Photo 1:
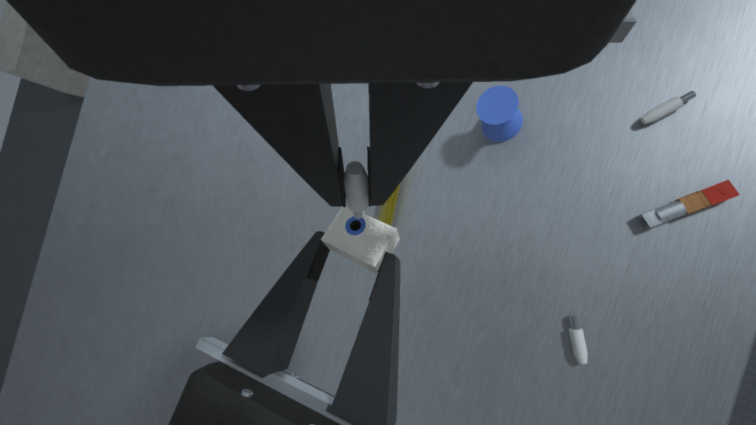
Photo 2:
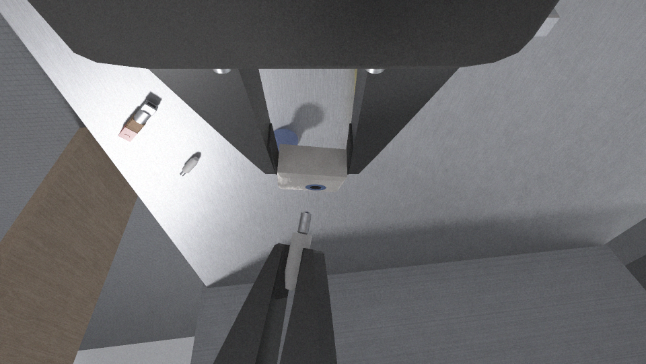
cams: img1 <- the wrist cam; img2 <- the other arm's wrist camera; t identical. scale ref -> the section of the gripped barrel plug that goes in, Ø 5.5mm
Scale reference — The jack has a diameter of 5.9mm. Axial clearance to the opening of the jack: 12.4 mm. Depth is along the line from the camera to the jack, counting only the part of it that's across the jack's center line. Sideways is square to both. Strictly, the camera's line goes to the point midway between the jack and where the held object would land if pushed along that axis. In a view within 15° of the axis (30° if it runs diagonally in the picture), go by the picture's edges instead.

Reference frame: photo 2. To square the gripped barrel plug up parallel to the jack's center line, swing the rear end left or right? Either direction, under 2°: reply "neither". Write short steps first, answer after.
Tip at (306, 211)
30 mm back along its center line: (294, 273)
If it were straight, that would be at (303, 275)
The difference has a component of 9.2 px left
At about 2.12 px/mm, that's 9.2 / 2.12 = 4.3 mm
Its rear end leans asin(4.3 / 30) = 8° that way, so its tip points right
So: Right
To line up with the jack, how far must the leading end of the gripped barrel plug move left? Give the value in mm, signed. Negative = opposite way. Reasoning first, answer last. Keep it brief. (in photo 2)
Tip at (306, 211), jack at (315, 187)
Gap along the axis ≈ 12.4 mm
Pushed straight in, it lands at (307, 188)
Its miss has a component of 8.1 px left
Scale that way ≈ 1.96 px/mm
Offset = 8.1 / 1.96 = 4.1 mm
So: -4.1
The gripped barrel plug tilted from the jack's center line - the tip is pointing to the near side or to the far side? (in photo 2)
Near side
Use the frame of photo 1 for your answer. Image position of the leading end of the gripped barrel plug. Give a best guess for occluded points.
(358, 214)
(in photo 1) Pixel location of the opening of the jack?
(355, 225)
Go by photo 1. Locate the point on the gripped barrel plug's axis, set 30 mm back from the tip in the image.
(355, 178)
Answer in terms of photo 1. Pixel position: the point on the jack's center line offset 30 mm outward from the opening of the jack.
(339, 196)
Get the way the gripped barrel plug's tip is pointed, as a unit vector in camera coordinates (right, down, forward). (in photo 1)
[-0.01, 0.48, 0.88]
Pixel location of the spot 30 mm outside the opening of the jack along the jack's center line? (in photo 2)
(313, 247)
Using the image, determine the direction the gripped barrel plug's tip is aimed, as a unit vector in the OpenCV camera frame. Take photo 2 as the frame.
[0.17, -0.96, 0.22]
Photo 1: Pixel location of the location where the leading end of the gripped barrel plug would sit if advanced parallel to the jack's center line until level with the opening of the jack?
(364, 225)
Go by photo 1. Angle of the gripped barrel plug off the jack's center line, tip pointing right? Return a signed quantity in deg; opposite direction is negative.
-10
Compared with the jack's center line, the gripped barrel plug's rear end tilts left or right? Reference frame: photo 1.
Right
